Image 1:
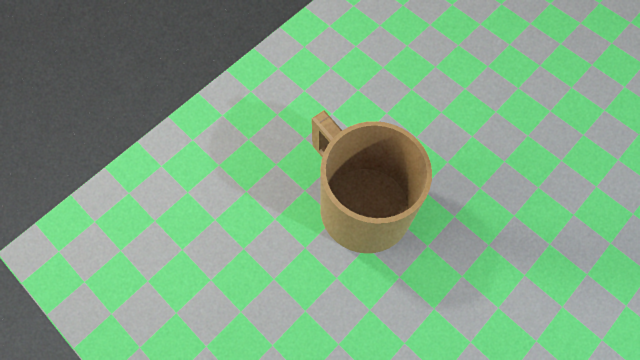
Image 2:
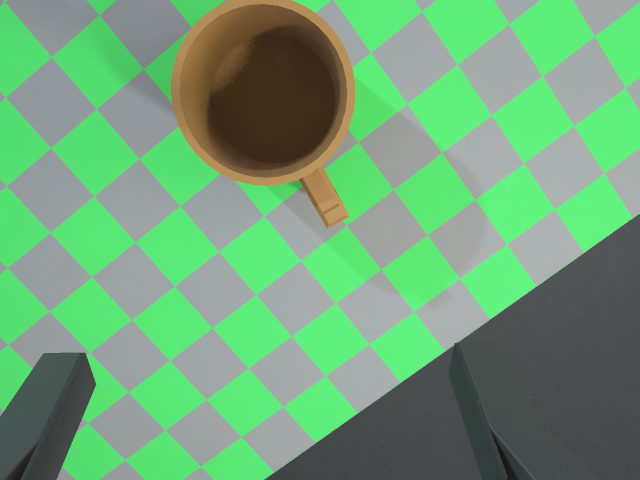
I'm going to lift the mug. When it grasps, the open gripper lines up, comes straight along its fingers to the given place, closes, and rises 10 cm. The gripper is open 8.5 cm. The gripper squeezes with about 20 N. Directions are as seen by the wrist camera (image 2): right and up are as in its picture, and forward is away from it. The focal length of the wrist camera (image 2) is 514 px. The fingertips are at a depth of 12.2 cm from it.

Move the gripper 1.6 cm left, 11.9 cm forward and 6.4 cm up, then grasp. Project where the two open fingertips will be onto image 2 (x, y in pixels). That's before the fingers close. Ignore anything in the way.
(170, 168) and (352, 165)

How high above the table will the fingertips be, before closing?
5.8 cm

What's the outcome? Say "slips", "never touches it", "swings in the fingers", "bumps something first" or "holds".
holds

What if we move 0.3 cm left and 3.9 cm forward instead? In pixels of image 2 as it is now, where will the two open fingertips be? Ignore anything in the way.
(139, 336) and (411, 329)

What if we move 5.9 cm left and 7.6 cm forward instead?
(25, 318) and (249, 313)

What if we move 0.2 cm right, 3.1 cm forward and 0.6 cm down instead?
(144, 362) and (432, 354)

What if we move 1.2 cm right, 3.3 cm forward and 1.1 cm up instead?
(181, 303) and (464, 296)
